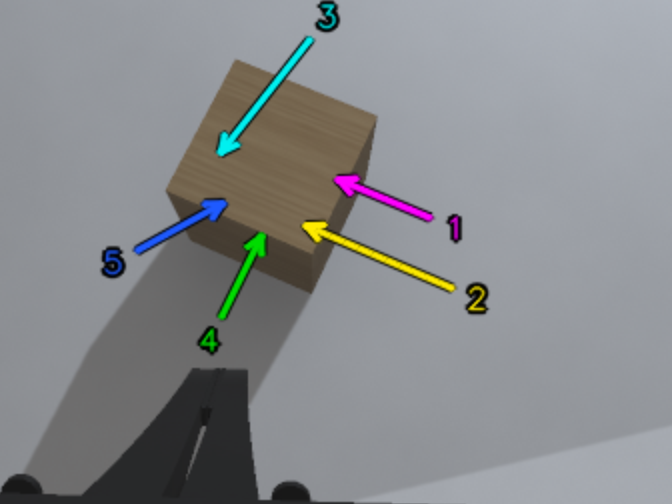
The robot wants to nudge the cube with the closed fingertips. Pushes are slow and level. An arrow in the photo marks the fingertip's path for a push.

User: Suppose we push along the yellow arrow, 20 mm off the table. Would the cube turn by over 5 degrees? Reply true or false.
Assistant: true
